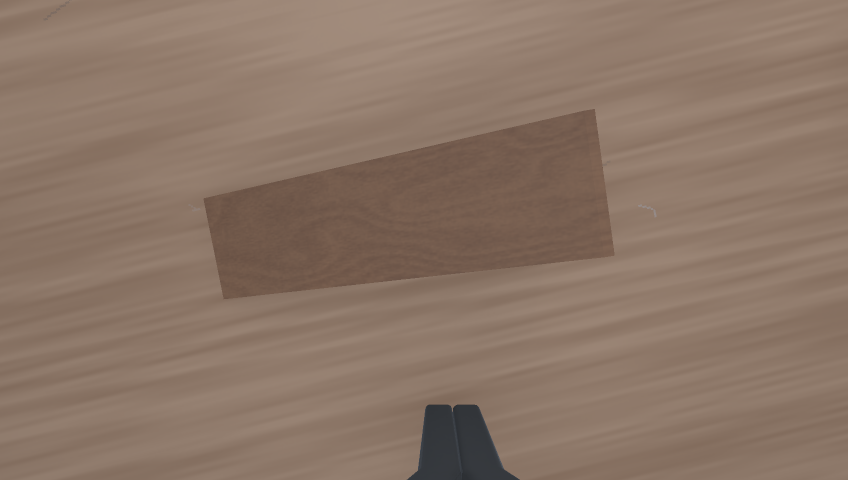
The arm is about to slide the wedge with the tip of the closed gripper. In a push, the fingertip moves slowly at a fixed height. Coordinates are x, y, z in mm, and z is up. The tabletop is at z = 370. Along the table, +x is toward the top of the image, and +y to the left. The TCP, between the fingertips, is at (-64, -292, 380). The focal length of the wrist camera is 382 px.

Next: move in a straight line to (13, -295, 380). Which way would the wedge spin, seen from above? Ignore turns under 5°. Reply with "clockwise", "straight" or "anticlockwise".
anticlockwise

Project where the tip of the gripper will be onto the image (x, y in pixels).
(464, 136)

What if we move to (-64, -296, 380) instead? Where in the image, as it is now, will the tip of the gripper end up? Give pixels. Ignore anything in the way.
(468, 438)
